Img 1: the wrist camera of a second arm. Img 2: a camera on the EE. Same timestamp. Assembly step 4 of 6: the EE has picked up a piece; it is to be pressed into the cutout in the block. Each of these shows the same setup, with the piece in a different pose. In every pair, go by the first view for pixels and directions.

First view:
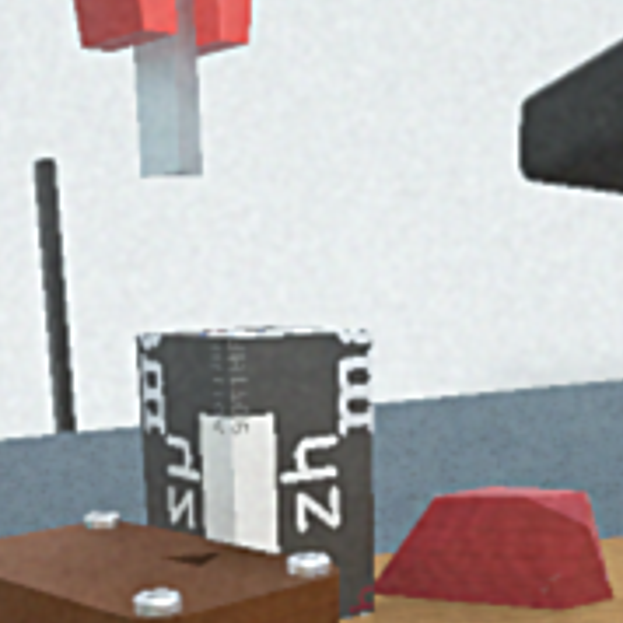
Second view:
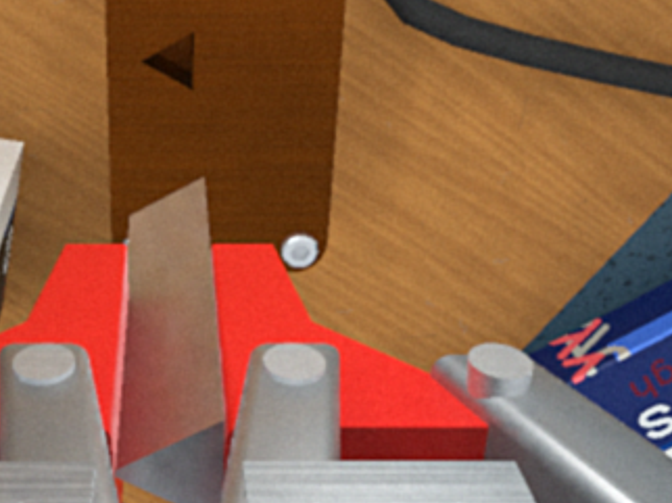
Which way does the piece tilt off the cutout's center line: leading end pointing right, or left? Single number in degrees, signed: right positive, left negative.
0

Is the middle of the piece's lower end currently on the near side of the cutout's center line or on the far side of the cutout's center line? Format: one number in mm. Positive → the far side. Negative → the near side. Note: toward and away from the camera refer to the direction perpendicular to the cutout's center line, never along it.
0.0

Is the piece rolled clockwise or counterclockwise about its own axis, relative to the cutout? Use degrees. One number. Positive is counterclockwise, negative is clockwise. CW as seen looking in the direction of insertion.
0

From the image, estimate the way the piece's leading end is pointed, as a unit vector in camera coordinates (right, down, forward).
[0.04, 0.96, 0.27]

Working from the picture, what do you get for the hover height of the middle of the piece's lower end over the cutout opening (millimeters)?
62.0 mm

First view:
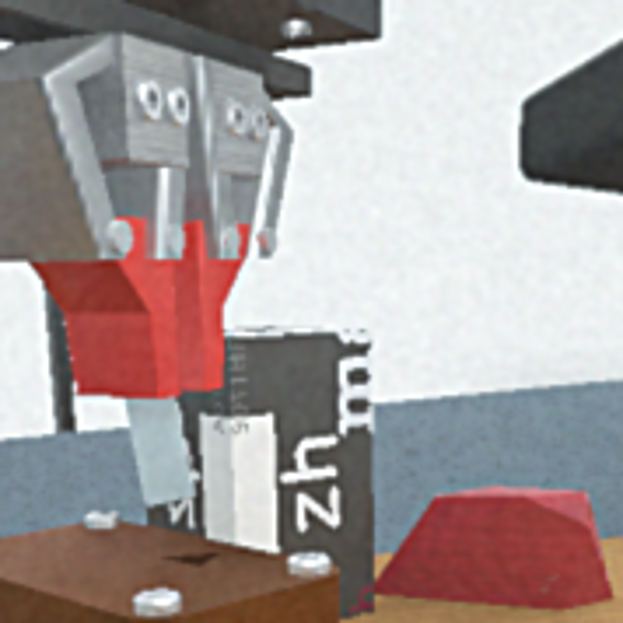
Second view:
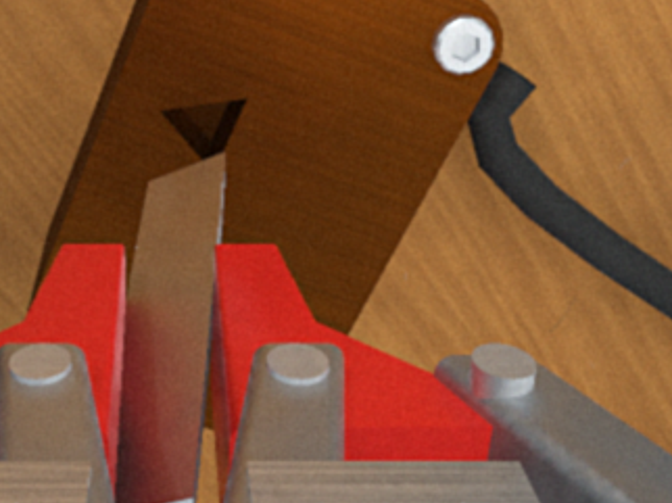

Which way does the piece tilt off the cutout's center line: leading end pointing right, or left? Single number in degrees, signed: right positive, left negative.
8

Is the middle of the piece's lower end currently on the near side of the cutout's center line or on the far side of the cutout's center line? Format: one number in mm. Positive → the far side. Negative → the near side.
2.7

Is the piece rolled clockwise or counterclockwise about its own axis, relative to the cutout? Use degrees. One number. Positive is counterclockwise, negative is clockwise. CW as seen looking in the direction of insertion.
20

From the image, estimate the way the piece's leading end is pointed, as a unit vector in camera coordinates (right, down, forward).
[0.19, 0.98, 0.08]

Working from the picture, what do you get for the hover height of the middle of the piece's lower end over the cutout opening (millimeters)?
9.8 mm

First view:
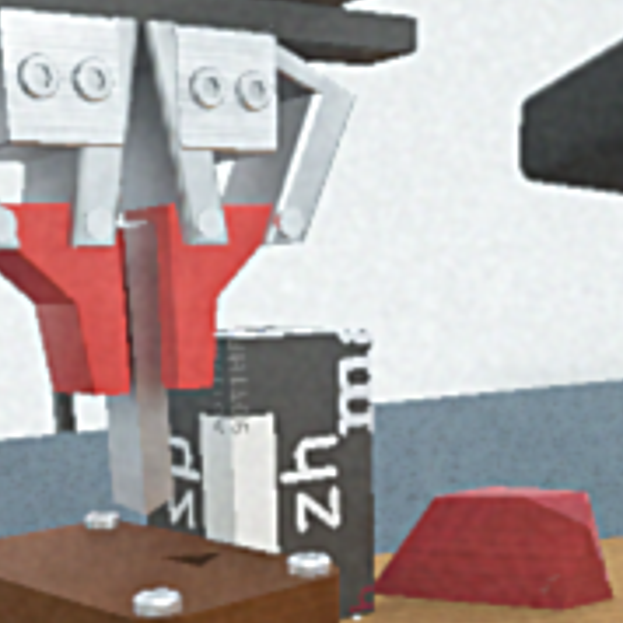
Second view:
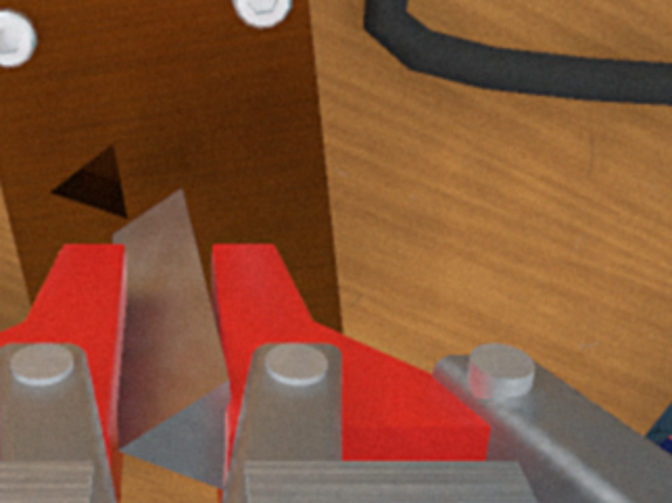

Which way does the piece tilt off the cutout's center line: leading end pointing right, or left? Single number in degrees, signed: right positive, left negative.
1

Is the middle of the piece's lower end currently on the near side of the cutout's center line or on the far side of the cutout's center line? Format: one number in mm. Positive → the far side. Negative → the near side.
-2.9

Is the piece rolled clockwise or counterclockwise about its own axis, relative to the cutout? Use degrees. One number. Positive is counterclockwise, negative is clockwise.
-5

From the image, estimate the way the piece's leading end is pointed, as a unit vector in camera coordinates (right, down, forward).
[0.03, 0.92, 0.38]

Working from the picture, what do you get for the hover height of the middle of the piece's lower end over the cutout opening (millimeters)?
10.4 mm

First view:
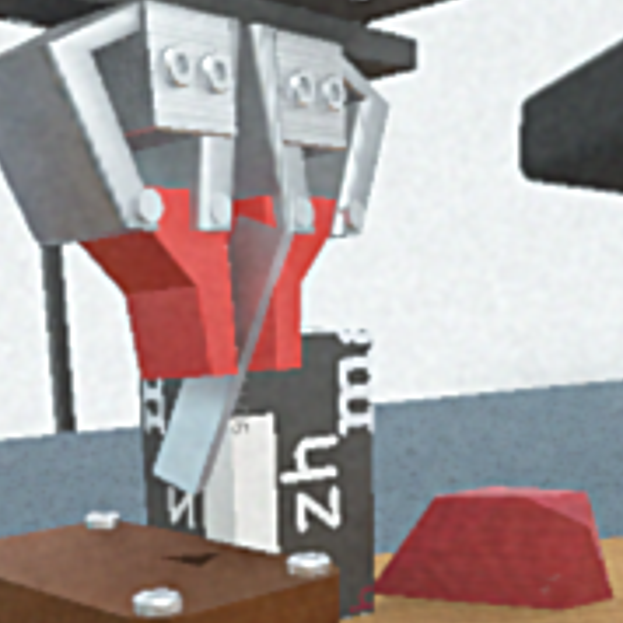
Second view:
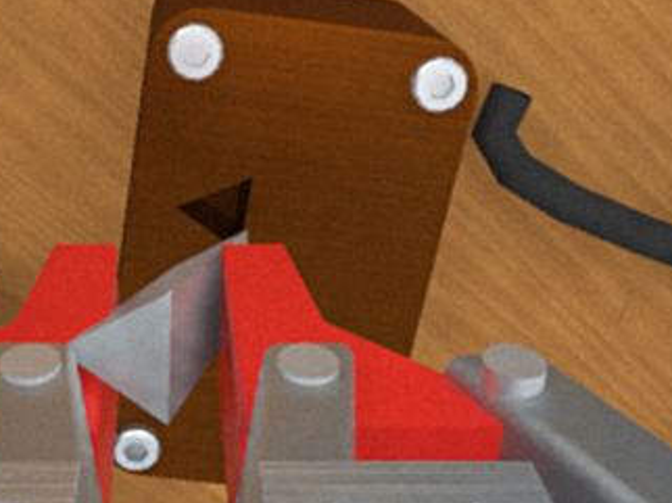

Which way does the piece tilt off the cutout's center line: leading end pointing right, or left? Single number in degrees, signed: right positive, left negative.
-21

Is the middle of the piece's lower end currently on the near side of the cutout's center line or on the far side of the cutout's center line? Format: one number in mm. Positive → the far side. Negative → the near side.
2.1

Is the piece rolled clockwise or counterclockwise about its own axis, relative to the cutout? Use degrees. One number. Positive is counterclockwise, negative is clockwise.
8

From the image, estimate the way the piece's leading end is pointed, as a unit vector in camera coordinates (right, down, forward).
[-0.33, 0.90, 0.28]

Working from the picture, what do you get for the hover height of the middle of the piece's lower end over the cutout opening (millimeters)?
12.5 mm
